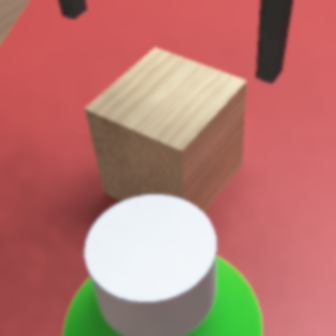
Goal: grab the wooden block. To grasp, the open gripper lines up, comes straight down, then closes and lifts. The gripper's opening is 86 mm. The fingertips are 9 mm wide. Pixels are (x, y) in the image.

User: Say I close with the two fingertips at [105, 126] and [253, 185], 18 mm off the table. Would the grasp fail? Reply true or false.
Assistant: false
